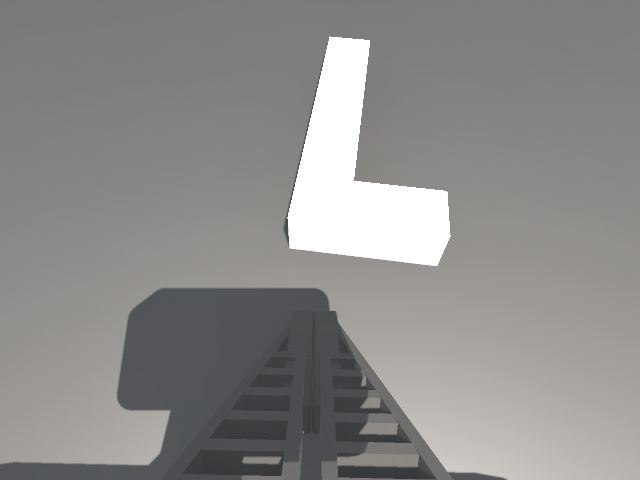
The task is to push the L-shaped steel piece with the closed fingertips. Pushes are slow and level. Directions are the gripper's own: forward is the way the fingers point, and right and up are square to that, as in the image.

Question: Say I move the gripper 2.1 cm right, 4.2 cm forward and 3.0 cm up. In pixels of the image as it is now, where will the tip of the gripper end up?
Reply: [377, 189]

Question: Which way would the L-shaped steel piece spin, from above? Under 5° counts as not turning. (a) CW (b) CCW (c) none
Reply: b
